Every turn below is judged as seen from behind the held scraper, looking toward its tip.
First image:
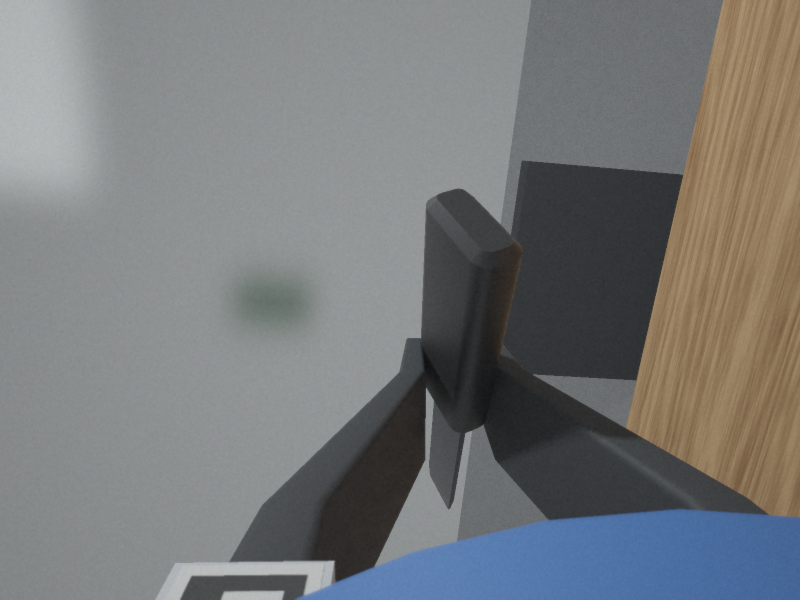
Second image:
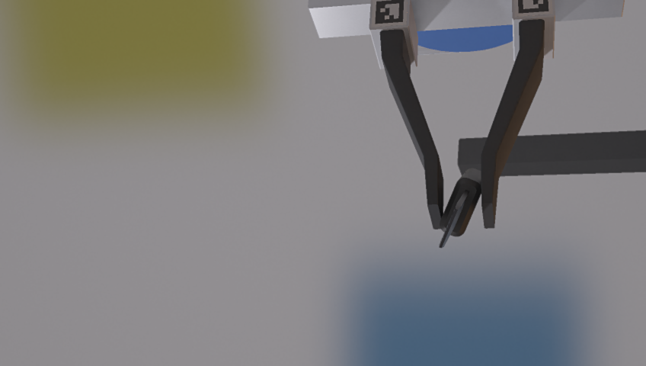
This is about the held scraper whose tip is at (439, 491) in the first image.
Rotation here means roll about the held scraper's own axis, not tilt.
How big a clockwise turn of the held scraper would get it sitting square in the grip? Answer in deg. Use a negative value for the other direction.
+25
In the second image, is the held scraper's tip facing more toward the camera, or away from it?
toward
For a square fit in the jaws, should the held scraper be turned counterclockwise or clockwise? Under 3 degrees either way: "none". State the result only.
clockwise
